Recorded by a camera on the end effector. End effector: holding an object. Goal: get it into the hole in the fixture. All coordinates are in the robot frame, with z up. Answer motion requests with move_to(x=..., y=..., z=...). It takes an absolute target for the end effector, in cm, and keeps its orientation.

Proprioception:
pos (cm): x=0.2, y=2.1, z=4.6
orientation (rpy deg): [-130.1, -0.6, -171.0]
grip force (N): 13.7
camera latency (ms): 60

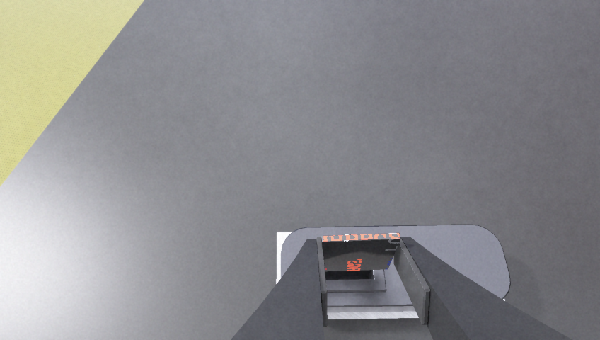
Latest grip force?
13.7 N
